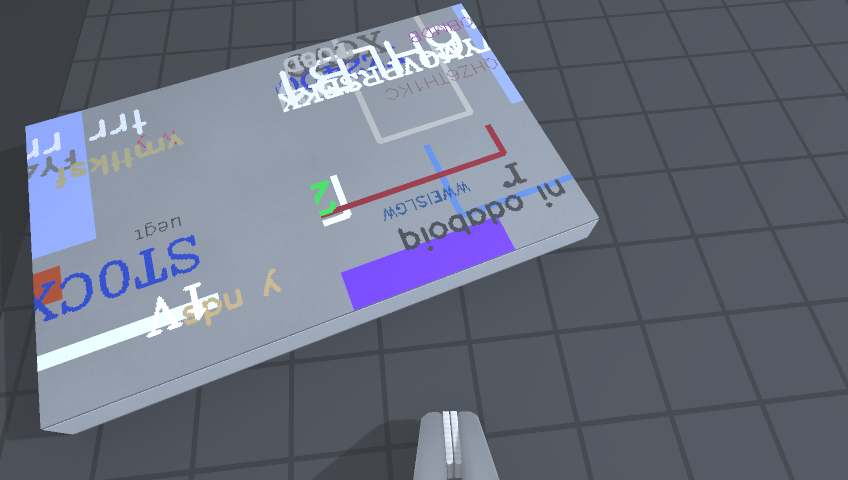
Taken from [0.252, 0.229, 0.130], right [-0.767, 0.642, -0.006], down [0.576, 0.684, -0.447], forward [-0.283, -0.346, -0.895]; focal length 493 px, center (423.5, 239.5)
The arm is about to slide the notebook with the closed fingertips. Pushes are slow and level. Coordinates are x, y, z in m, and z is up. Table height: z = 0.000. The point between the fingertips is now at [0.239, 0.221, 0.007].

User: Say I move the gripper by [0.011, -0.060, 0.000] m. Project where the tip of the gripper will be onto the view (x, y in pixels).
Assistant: [273, 268]

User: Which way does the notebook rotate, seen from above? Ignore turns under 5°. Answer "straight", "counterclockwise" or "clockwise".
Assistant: clockwise
